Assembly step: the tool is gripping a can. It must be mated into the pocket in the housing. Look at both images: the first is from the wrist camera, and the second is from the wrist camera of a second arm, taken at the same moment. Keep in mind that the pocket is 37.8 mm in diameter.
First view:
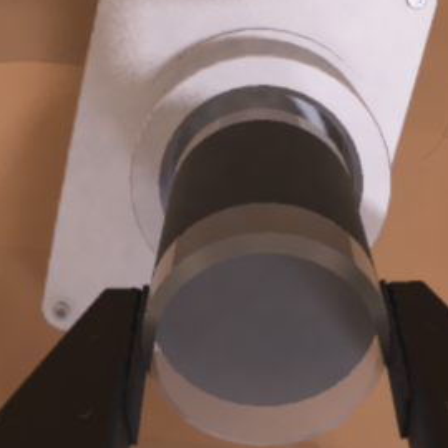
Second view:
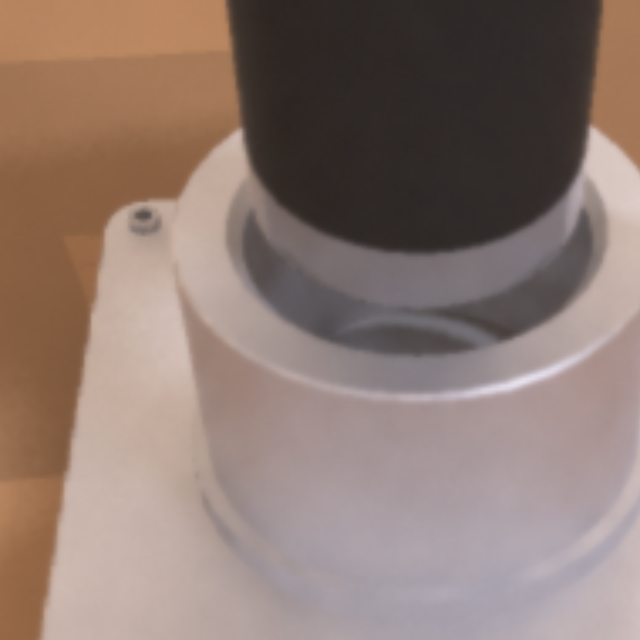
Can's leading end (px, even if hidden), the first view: (261, 190)
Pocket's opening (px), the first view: (261, 186)
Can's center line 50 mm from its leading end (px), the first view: (265, 315)
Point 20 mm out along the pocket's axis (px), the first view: (262, 216)
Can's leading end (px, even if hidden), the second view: (416, 199)
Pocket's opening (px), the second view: (417, 223)
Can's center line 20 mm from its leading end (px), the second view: (415, 30)
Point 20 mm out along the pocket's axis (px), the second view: (412, 48)
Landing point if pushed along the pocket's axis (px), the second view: (417, 223)
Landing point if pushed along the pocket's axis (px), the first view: (261, 186)

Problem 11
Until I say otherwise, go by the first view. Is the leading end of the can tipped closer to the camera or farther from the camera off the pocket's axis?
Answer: Closer

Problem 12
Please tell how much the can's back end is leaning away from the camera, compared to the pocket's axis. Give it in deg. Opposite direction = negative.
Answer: +5.7
